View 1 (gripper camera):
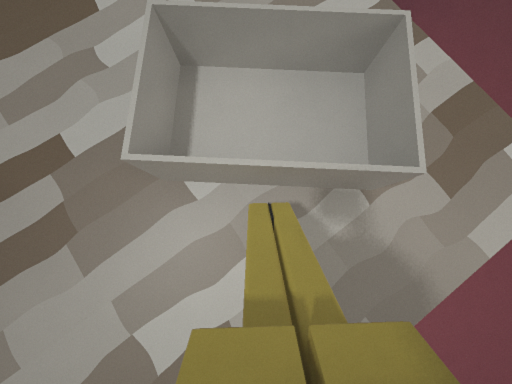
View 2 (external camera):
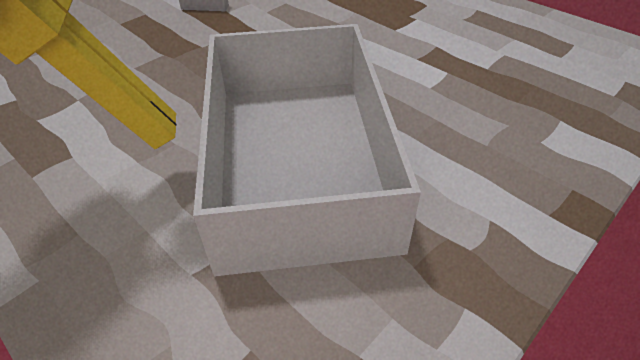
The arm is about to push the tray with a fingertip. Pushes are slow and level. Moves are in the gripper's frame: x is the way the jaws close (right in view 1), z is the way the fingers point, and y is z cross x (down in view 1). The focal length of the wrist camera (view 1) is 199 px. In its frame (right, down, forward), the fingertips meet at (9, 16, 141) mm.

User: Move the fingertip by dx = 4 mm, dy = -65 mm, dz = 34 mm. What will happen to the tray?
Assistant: It slides along with almost no turn.

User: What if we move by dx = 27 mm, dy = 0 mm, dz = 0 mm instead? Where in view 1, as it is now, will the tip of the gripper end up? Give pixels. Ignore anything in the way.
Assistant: (307, 213)

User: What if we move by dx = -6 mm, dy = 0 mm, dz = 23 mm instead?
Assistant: (259, 203)
